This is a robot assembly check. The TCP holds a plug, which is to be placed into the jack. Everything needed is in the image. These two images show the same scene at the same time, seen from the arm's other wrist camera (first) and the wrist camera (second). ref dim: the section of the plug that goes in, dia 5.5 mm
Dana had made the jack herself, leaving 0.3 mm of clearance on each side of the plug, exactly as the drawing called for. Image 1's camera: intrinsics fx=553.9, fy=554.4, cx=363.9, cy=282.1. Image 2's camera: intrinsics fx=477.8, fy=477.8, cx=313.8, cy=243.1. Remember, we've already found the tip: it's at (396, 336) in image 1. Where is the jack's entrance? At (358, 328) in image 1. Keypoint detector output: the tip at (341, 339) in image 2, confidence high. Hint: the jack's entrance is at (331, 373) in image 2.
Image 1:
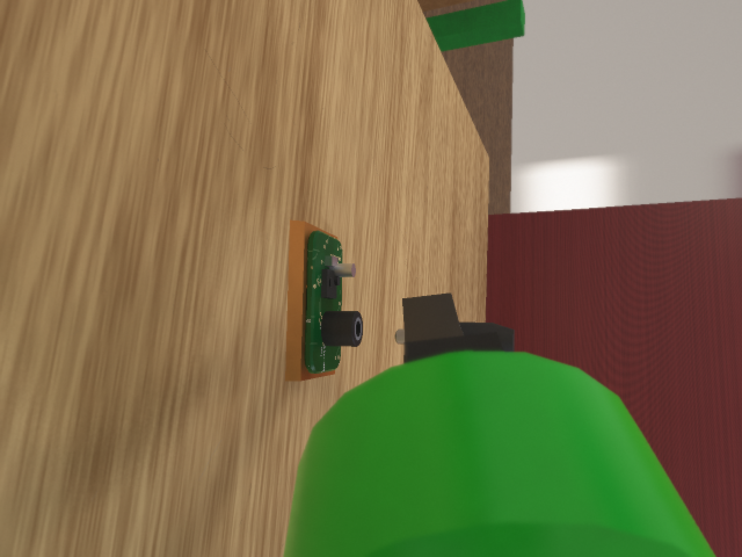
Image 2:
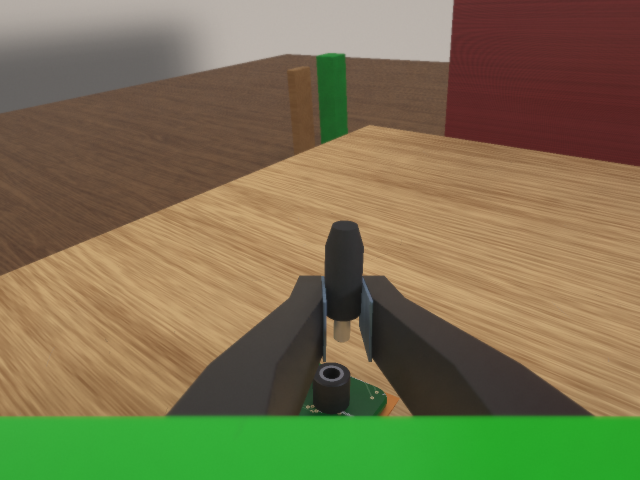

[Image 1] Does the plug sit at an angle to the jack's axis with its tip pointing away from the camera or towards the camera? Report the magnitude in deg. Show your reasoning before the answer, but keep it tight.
If it were straight, the plug would be seen about 76° from end-on
It's seen about 75° from end-on
Its back end leans 76 - 75 = 1° towards the camera, so its tip points away from the camera
=> away, 1°
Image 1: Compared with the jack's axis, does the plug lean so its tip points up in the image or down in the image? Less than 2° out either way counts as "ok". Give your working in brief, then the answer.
Tip at (396, 336)
30 mm back along its center line: (480, 339)
If it were straight, that would be at (480, 338)
The difference has a component of 1.5 px down in the image
At about 2.92 px/mm, that's 1.5 / 2.92 = 0.5 mm
Its back end leans asin(0.5 / 30) = 1° that way, so its tip points up in the image
=> ok
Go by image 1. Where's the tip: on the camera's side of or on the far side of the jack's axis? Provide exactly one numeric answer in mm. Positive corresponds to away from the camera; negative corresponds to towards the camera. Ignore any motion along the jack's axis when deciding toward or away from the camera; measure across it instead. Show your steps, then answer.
Image 1: tip at (396, 336), jack at (358, 328)
Image 2: tip at (341, 339), jack at (331, 373)
Let g be the gap along the axis, d the offset away from image 1's camera, and s the offset downward in image 1
s ≈ 2.5 mm
In image 1 it looks 13.8 mm out along the axis: 0.95 g + 0.3 d = 13.8
In image 2 it looks 3.2 mm across the axis (right is positive): 0.52 d + 0.85 s = 3.2
Solving: g = 13.9 mm, d = 2.1 mm
=> +2.1
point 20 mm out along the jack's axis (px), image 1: (411, 329)
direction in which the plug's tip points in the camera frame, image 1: [-0.95, -0.01, 0.32]
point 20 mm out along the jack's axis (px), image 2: (332, 323)
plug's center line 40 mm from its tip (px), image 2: (344, 228)
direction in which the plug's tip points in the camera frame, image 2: [0.00, 0.91, 0.42]
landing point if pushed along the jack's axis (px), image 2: (340, 372)
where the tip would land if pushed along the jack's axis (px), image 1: (359, 335)
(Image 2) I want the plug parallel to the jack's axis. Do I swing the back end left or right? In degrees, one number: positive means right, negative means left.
0
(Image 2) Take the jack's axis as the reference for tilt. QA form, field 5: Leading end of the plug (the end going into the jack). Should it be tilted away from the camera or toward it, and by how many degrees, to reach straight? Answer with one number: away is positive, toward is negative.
-2°
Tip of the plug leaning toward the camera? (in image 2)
No
